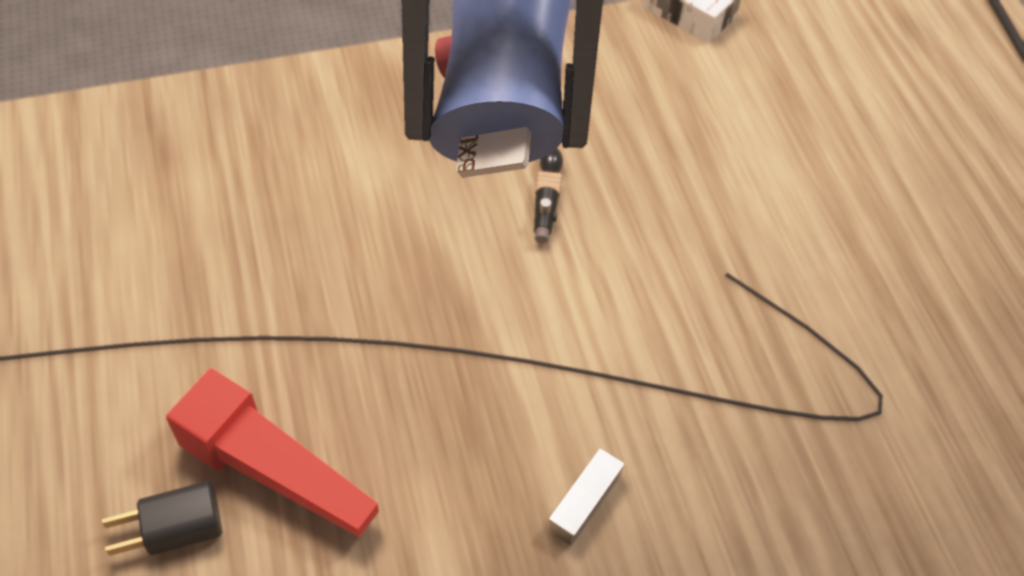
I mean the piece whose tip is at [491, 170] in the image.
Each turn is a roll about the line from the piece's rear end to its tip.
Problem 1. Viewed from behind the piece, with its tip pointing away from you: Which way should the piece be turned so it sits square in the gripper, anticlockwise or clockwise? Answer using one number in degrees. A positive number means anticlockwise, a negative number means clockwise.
23
